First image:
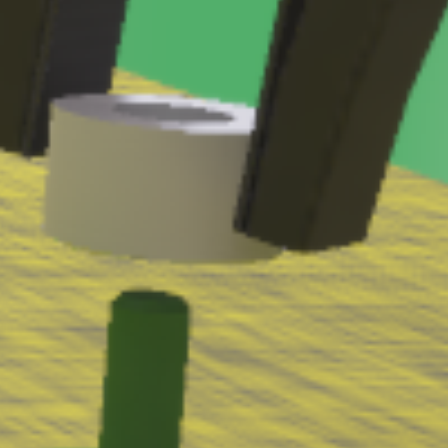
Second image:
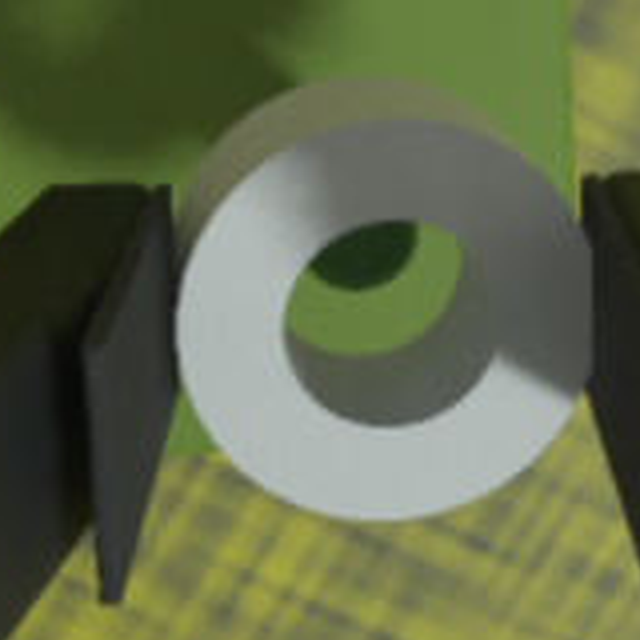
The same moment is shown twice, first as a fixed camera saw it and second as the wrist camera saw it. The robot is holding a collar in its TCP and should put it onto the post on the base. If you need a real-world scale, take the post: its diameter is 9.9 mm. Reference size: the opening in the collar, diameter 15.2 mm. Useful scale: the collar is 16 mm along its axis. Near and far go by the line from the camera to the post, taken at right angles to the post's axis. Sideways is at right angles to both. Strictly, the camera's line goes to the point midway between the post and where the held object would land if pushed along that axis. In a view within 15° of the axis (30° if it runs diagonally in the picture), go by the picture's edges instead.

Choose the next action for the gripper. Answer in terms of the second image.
It's lined up and straight, so slide it straight on.
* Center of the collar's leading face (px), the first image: (161, 242)
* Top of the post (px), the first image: (151, 295)
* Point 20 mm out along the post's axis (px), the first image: (165, 131)
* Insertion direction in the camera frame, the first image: [-0.08, 0.99, 0.08]
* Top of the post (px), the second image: (360, 237)
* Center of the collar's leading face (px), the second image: (361, 261)
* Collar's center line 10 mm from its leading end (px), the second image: (380, 300)
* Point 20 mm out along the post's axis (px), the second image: (399, 313)
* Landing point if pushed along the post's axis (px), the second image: (350, 238)
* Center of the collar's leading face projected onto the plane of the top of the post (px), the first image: (157, 296)
